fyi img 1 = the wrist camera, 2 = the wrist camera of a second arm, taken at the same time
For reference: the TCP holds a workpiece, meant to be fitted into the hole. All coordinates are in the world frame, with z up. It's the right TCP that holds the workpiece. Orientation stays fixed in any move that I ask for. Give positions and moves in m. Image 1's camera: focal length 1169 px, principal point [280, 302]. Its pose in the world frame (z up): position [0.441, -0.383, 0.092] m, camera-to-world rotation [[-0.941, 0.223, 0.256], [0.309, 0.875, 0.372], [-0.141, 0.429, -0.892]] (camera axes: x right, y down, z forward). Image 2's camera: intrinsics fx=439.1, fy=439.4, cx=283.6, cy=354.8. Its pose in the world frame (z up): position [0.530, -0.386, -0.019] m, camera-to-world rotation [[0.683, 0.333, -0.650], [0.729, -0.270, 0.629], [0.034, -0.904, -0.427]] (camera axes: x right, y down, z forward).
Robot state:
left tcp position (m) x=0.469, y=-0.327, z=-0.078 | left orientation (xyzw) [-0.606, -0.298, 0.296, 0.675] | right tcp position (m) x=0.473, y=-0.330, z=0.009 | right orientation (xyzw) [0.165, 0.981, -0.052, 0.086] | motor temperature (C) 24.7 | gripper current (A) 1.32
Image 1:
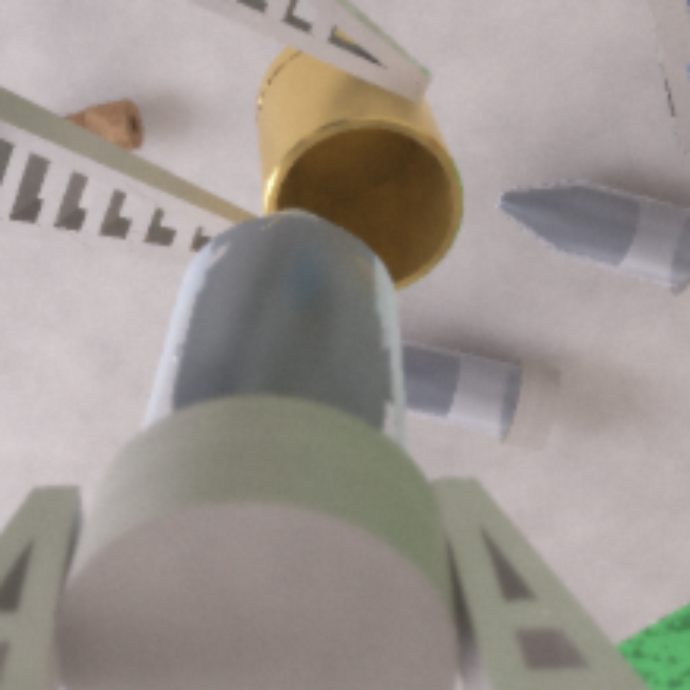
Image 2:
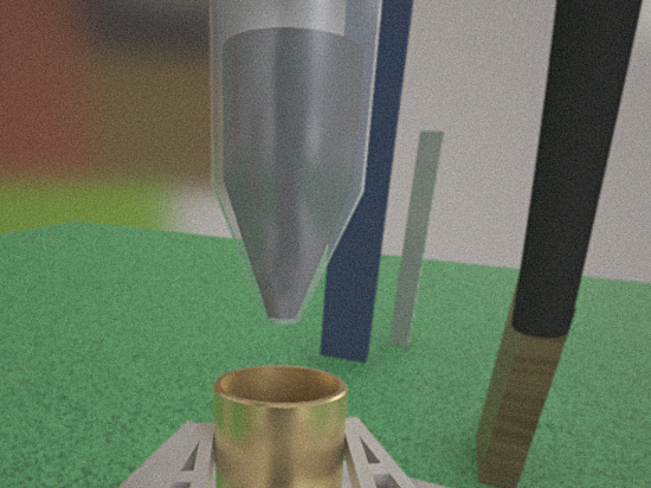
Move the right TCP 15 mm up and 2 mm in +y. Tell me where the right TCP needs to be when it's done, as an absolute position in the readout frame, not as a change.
x=0.473, y=-0.328, z=0.024
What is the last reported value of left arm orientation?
[-0.606, -0.298, 0.296, 0.675]
